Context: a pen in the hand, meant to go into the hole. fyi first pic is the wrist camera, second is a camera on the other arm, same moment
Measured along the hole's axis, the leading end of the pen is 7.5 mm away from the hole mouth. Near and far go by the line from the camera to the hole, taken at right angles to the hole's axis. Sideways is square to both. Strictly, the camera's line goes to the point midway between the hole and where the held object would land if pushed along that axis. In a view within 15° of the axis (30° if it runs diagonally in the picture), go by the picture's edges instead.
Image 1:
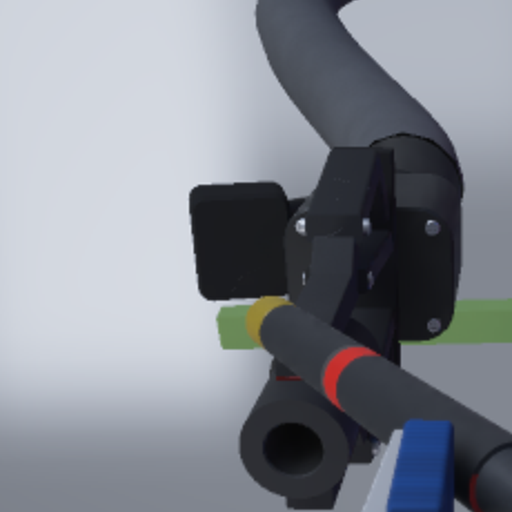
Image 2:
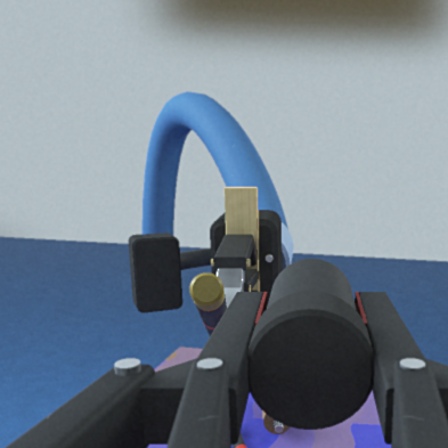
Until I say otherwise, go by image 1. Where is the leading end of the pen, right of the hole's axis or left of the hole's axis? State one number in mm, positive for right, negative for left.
-16.8
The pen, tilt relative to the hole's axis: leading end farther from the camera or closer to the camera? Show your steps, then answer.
Leading end at [270, 320]
50 mm back along its center line: [350, 375]
If it were straight, that would be at [206, 423]
The difference has a component of 89.6 px closer to the camera
At about 5.43 px/mm, that's 89.6 / 5.43 = 16.5 mm
Its rear end leans asin(16.5 / 50) = 19° that way, so its leading end points farther from the camera
Final answer: Farther
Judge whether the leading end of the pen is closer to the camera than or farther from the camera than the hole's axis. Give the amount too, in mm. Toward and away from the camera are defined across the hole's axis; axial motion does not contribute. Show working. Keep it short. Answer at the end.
Image 1: leading end at [270, 320], hole at [293, 450]
Image 2: leading end at [206, 288], hole at [311, 298]
Let g be the gap along the axis, d the offset away from image 1's camera, and s the offset to the right in image 1
s ≈ -16.8 mm
In image 1 it looks -22.8 mm out along the axis: 0.48 g + 0.87 d + 0.06 s = -22.8
In image 2 it looks -33.5 mm across the axis (right is positive): 0.87 d + 0.49 s = -33.5
Solving: g = 7.2 mm, d = -29.0 mm
Final answer: Closer, 29.0 mm
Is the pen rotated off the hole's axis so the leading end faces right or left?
Left
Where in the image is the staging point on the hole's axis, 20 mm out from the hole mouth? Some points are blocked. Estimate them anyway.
[275, 492]
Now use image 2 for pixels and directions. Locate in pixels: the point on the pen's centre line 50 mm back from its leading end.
[214, 313]
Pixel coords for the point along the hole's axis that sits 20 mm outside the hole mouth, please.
[312, 281]
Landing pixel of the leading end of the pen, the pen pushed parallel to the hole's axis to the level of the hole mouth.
[202, 295]
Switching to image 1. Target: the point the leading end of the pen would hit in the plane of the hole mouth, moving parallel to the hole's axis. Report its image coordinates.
[277, 308]
